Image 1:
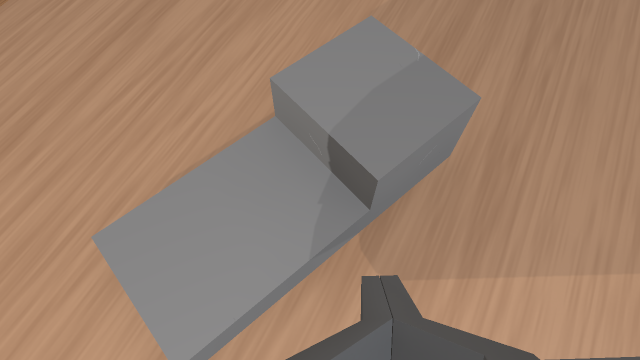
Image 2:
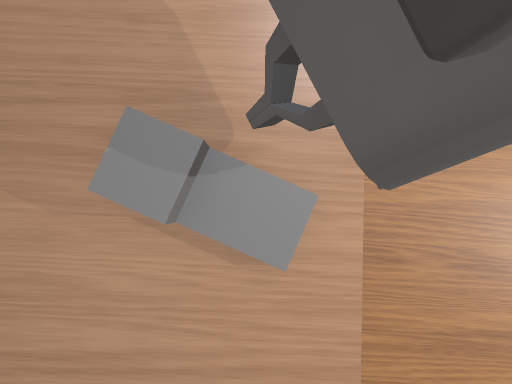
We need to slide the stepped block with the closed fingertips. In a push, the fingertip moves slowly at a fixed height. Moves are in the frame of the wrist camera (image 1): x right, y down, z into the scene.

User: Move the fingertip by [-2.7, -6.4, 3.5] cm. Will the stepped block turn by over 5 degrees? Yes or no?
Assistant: No

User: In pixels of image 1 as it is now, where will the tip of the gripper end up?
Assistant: [290, 105]

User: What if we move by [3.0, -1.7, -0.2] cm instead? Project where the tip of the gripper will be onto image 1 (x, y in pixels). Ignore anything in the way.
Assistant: [485, 252]

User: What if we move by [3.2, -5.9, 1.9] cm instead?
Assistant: [467, 112]

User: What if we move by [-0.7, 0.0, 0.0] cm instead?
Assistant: [353, 310]

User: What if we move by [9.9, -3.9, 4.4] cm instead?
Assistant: [616, 174]

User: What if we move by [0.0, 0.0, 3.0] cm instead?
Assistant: [366, 283]
